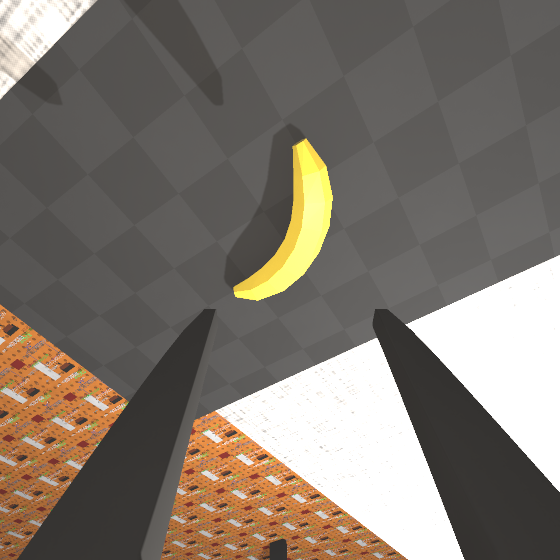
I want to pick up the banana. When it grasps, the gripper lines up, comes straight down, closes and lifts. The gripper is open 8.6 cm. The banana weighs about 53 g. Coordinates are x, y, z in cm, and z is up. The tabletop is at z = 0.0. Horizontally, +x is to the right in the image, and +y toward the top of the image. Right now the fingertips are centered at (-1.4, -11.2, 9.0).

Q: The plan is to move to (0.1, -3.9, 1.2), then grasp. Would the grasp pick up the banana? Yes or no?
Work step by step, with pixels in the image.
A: Open fingertips: (249, 152) and (382, 152)
Their height above the table: 1.2 cm
Way in: clear.
The fingers overlap it by 0.4 cm from their tips.
They meet a corner or a slope.
That's too steep for friction to hold.
Answer: No

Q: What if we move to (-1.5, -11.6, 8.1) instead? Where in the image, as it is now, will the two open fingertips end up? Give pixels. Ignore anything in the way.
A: (219, 312) and (368, 312)

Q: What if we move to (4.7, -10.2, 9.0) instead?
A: (329, 300) and (490, 300)

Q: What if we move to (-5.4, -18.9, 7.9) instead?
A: (173, 395) and (296, 395)

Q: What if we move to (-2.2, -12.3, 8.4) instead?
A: (207, 325) and (353, 324)
